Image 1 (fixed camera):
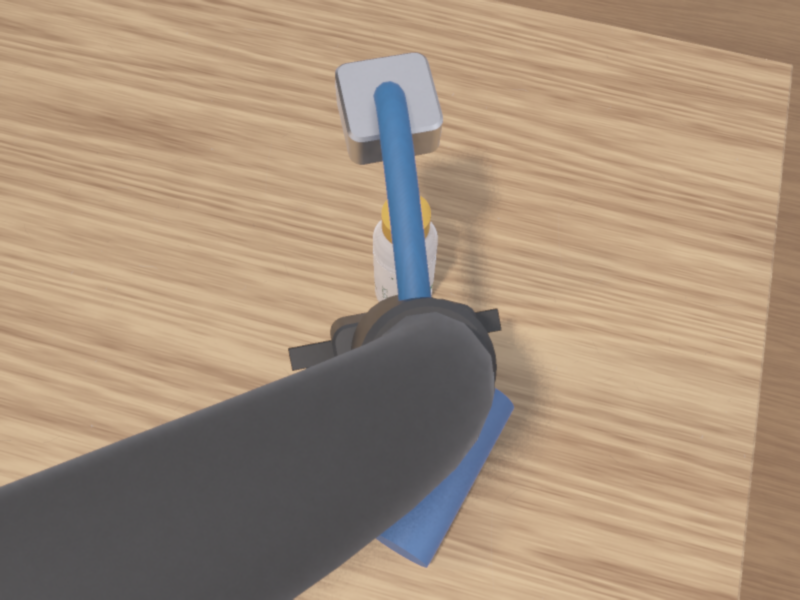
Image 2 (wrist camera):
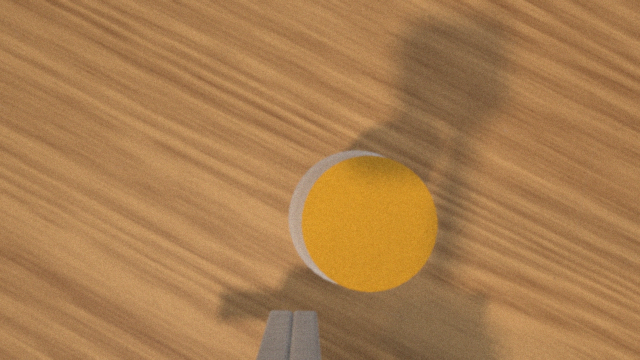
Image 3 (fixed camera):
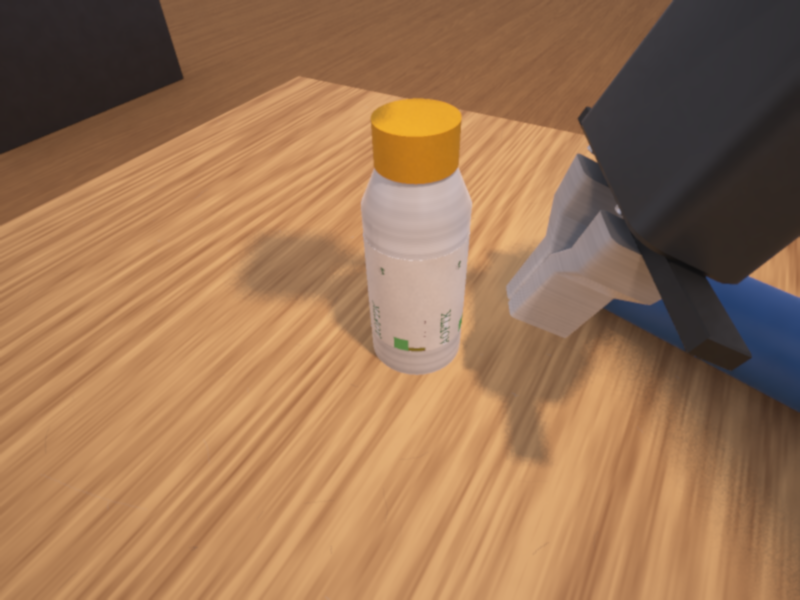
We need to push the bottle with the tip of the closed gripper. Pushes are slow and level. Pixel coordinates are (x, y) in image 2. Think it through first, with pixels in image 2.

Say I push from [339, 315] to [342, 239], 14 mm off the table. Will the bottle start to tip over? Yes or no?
Center of mass: [350, 215]
The push is 14 mm up, and the edge of the base is 19 mm past the center of mass.
Tipping takes table friction over about 1.4, and most tables have less.
Answer: No
